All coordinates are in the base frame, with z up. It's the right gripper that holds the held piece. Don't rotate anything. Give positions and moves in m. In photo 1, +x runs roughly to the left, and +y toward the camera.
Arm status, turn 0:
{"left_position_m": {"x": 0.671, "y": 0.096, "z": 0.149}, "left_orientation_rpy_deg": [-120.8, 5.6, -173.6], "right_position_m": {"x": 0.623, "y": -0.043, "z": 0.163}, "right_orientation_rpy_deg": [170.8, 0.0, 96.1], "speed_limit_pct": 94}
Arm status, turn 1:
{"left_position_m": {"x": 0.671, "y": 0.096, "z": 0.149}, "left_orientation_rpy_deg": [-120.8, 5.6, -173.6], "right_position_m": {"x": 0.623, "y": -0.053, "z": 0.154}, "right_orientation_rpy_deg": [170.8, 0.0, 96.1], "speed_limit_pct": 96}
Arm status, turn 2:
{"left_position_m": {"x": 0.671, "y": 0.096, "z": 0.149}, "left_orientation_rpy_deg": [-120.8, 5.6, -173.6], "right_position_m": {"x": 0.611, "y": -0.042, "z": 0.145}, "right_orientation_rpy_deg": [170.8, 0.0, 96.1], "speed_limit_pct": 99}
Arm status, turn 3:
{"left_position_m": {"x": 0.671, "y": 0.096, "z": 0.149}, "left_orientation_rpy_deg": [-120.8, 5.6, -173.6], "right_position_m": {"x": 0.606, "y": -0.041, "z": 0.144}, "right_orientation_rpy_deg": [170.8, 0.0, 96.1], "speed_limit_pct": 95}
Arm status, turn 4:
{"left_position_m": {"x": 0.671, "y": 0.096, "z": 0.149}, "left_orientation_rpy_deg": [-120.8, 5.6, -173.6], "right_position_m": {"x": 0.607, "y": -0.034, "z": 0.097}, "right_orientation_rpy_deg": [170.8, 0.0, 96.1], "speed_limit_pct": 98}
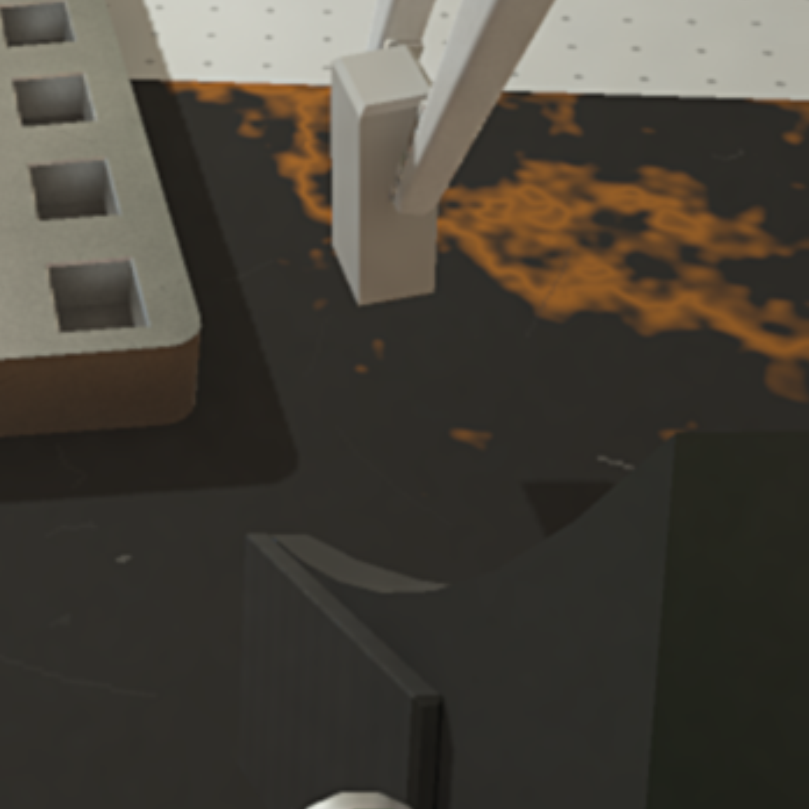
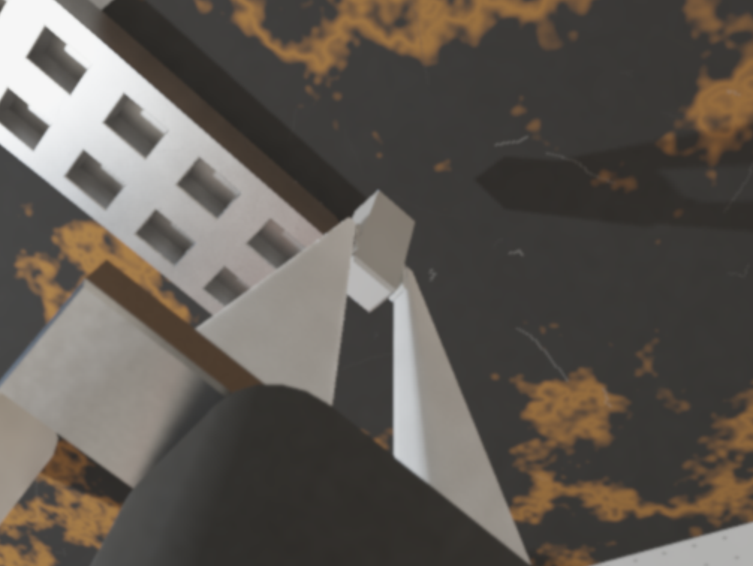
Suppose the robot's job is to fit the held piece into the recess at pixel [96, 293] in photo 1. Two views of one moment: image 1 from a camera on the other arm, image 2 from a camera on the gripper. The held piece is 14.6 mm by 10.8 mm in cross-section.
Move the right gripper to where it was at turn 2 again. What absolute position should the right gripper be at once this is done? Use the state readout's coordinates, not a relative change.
{"x": 0.611, "y": -0.042, "z": 0.145}
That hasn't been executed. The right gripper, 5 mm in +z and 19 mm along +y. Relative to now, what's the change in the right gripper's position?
{"x": 0.000, "y": 0.019, "z": 0.005}
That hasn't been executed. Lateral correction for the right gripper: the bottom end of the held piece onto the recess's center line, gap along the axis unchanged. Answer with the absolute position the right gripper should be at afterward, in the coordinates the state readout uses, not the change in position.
{"x": 0.649, "y": -0.044, "z": 0.097}
